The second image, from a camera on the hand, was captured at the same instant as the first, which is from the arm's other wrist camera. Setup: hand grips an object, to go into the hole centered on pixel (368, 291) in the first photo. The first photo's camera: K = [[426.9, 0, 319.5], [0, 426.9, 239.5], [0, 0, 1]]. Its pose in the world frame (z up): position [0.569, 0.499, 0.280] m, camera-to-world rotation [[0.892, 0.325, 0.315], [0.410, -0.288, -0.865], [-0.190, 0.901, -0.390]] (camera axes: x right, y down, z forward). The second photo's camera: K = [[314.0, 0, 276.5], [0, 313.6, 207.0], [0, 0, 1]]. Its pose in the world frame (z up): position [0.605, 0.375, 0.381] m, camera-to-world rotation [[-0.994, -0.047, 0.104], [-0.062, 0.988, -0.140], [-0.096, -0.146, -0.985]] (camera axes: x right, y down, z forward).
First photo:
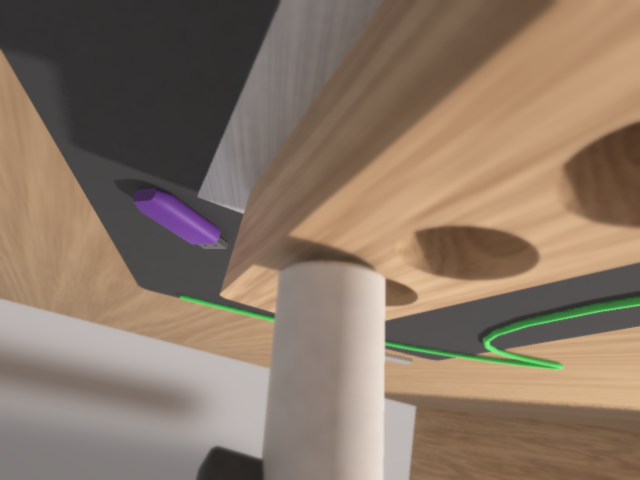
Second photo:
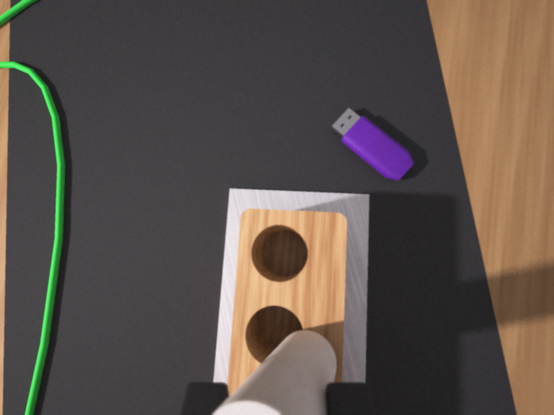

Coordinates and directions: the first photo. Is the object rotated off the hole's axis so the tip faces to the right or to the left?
left

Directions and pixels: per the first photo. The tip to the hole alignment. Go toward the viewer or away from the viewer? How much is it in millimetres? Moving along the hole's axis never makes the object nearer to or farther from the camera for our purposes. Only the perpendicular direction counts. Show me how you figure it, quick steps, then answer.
The first photo: tip at (331,274), hole at (368,291)
The second photo: tip at (306,360), hole at (274,336)
Let g be the gap along the axis, d the offset away from the first photo's camera, and s the offset to the right in the first photo
s ≈ -8.9 mm
In the first photo it looks -2.3 mm out along the axis: 0.95 g + 0.3 d + 0.01 s = -2.3
In the second photo it looks 3.1 mm out along the axis: 0.26 g - 0.69 d + 0.68 s = 3.1
Solving: g = 1.7 mm, d = -12.6 mm
Answer: 12.6 mm away

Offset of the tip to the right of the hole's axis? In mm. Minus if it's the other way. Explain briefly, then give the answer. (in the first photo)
Tip at (331,274), hole at (368,291)
Gap along the axis ≈ 1.7 mm
Pushed straight in, it lands at (333,267)
Its miss has a component of 38.5 px to the left
Scale that way ≈ 4.32 px/mm
Offset = 38.5 / 4.32 = 8.9 mm
Answer: -8.9

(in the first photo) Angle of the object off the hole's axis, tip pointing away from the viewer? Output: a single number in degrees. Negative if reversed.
-5
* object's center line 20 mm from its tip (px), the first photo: (326,370)
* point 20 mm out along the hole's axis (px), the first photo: (355,374)
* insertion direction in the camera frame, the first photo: [0.19, -0.90, 0.39]
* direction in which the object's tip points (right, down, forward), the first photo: [0.06, -0.95, 0.32]
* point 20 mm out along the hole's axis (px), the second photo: (268,351)
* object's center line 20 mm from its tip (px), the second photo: (297,378)
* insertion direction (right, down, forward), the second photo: [0.10, 0.15, 0.98]
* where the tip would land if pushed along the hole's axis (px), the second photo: (306,359)

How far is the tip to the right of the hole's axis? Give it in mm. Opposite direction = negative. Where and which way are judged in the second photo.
14.4

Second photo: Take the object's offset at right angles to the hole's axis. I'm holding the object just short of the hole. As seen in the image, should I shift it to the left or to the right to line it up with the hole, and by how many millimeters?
To the left, 14.4 mm
